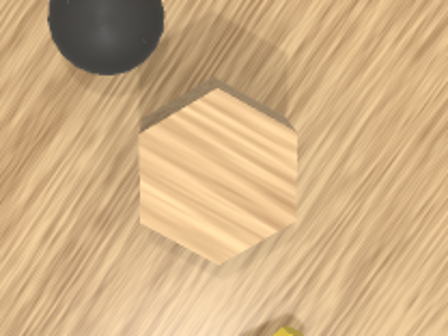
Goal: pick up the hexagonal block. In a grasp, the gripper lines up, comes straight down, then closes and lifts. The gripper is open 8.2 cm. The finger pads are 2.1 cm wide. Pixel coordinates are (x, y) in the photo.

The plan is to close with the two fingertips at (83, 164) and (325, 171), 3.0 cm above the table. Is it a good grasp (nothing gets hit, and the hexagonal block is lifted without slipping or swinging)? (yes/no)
yes
